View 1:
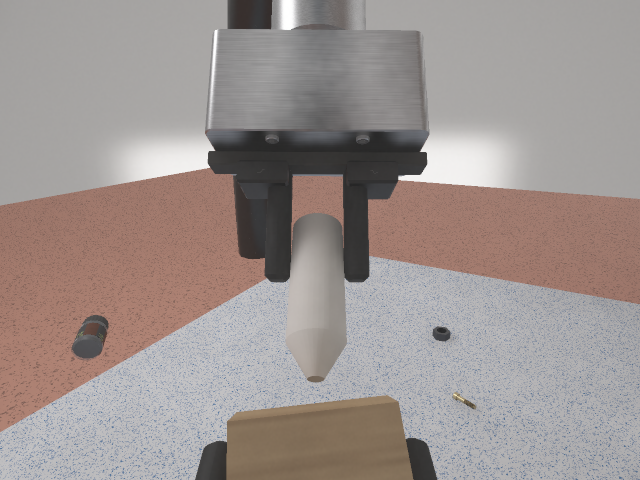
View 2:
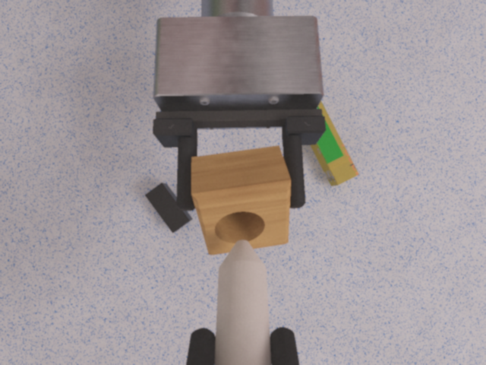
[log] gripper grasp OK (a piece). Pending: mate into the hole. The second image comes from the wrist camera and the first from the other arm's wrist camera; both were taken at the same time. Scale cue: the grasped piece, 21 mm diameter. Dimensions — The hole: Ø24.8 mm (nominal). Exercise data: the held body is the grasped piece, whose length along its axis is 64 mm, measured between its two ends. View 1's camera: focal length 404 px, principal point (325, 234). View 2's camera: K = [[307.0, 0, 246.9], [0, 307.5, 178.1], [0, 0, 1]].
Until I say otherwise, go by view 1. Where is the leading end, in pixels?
(315, 379)
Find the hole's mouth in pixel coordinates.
(319, 412)
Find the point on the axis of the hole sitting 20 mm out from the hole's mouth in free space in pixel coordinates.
(312, 348)
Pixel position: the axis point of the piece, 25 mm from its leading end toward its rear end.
(316, 310)
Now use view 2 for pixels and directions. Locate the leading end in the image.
(242, 242)
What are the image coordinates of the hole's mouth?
(240, 228)
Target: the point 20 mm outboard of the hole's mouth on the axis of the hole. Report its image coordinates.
(245, 264)
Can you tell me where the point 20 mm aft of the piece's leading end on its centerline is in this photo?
(242, 286)
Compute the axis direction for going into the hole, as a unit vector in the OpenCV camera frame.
[-0.13, -0.68, 0.72]
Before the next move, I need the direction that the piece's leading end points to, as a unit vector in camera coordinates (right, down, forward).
[-0.01, -0.81, 0.58]
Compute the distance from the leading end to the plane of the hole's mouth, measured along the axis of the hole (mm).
9.7
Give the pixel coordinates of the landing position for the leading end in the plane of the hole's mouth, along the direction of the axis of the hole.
(240, 225)
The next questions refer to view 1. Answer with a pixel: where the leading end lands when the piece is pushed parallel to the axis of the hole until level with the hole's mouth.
(318, 411)
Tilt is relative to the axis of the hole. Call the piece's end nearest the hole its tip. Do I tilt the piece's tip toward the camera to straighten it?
No.
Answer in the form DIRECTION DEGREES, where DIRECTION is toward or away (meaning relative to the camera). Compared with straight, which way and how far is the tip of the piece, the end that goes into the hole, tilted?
toward 11
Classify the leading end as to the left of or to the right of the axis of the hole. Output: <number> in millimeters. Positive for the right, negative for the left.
0.0
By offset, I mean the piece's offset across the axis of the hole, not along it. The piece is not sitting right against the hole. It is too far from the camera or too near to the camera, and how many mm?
Too near to the camera, by 1.9 mm.
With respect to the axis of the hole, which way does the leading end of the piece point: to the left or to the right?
Left
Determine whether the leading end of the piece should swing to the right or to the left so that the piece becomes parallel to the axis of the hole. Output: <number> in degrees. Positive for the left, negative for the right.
-6
